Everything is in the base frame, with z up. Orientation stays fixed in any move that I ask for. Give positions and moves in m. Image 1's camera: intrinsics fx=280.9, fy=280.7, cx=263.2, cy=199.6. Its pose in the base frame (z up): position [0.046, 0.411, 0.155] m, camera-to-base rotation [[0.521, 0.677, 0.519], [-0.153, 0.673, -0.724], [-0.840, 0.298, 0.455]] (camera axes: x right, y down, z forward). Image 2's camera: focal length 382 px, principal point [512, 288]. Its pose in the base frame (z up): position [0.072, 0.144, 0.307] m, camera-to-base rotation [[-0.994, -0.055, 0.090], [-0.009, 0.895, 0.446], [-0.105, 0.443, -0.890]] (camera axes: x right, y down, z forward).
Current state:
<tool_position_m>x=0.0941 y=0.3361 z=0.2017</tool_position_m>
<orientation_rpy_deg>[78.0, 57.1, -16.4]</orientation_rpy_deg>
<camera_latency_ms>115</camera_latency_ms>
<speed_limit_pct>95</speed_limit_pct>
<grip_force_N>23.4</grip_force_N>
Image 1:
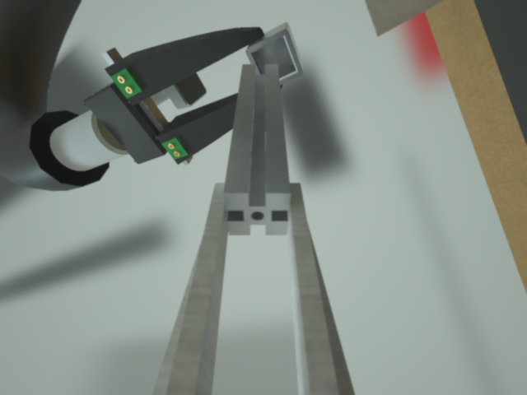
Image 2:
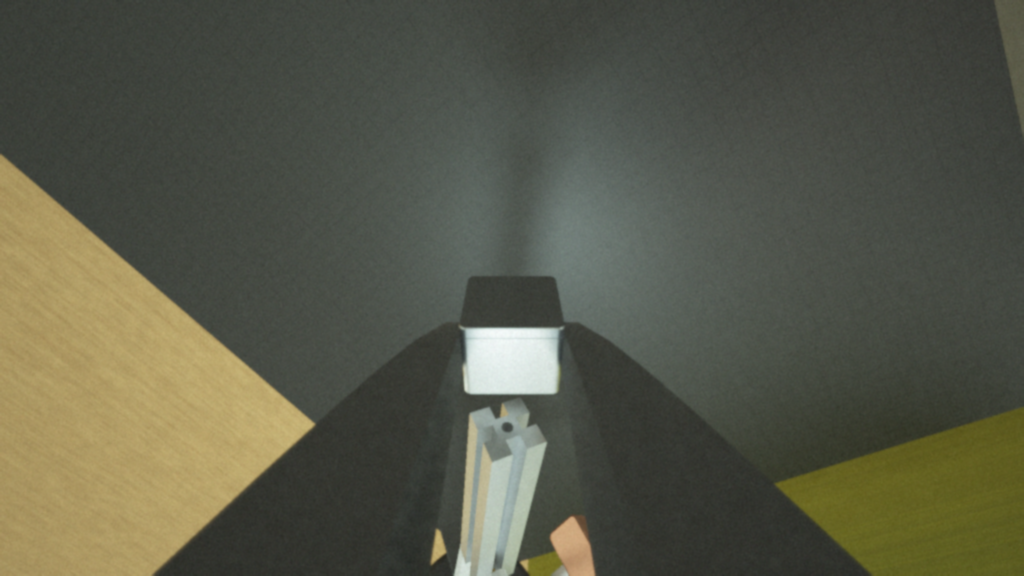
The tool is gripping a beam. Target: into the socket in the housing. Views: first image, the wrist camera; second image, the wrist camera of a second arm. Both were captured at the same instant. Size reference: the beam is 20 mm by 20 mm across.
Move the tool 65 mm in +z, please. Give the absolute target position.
x=0.0941 y=0.3361 z=0.2667

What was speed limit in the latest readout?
95%
